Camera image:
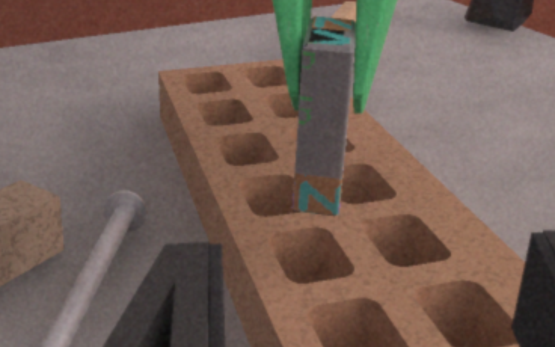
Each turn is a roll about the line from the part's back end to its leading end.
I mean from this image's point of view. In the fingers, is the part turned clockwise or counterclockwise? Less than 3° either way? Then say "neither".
neither
